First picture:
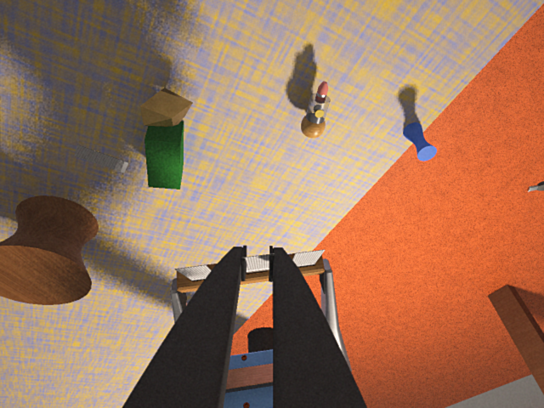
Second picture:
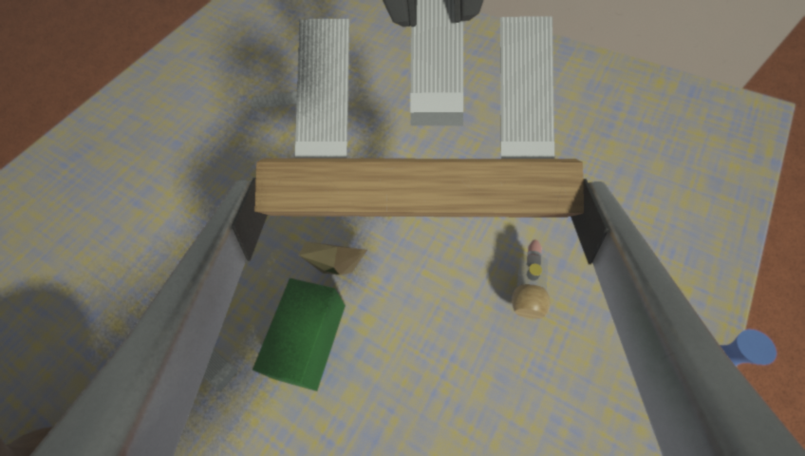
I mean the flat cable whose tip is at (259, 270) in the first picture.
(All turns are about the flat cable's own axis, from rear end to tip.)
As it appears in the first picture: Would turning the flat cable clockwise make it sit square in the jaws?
yes

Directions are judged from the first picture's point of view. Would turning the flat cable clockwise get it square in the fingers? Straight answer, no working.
yes

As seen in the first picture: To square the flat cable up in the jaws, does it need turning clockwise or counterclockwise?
clockwise

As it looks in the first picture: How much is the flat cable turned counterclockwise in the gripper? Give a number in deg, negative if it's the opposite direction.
8
